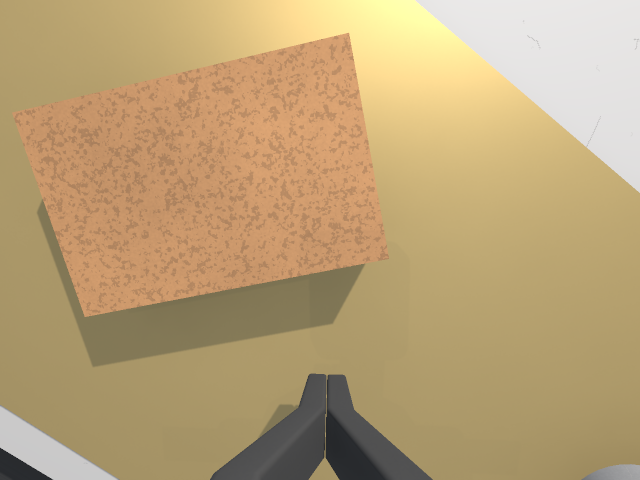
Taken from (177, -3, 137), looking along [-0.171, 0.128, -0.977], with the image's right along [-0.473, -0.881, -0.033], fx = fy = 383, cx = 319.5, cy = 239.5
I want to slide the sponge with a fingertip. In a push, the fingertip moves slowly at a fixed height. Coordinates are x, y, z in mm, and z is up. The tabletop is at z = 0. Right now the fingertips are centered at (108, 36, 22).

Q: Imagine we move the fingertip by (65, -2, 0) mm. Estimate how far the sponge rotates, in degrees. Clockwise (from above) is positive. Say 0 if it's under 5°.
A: 0
